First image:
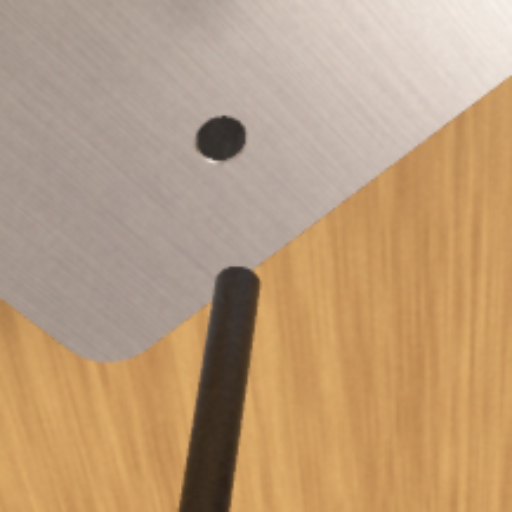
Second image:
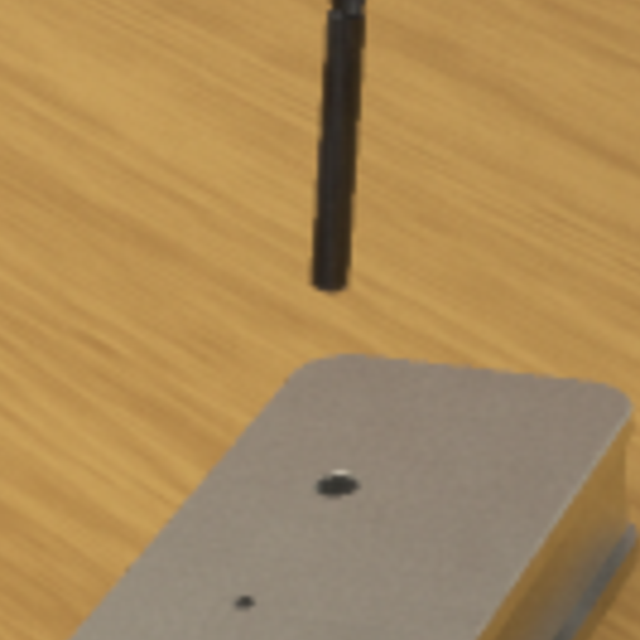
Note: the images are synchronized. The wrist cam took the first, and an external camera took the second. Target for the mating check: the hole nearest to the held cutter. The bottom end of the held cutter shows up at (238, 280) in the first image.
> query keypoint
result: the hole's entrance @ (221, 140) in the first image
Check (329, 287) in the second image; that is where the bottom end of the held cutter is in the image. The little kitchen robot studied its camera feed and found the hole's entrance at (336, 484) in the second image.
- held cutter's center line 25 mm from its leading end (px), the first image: (208, 483)
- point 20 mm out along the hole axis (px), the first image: (234, 262)
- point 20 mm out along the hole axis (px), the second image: (324, 323)
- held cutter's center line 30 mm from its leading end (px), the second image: (346, 18)
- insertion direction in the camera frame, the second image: [0.04, 0.85, 0.53]
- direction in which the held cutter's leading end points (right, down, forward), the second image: [-0.08, 0.91, 0.42]
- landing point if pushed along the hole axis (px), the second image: (344, 490)
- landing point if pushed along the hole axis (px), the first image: (221, 124)

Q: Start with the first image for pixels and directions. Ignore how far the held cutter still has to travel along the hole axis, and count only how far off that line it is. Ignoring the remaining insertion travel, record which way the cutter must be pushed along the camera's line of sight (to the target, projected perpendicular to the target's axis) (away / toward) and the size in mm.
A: Away, 1.8 mm

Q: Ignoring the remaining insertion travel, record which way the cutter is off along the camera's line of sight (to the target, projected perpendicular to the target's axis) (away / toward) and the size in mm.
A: Toward, 1.8 mm

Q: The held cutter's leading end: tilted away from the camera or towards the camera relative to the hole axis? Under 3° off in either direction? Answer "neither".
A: neither

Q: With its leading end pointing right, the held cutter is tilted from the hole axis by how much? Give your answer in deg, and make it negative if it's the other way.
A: 10

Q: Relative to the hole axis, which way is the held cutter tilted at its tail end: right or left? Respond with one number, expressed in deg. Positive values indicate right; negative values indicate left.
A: -10

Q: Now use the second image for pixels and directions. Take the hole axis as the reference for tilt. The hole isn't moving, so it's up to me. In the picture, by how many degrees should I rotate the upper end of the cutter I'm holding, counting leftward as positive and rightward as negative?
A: 8°

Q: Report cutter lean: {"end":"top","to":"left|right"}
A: {"end":"top","to":"right"}

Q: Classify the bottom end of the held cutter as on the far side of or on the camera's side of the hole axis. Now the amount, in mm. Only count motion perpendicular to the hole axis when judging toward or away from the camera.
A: camera's side, 1.6 mm

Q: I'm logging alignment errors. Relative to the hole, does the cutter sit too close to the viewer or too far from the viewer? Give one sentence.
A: It sits too close to the viewer.
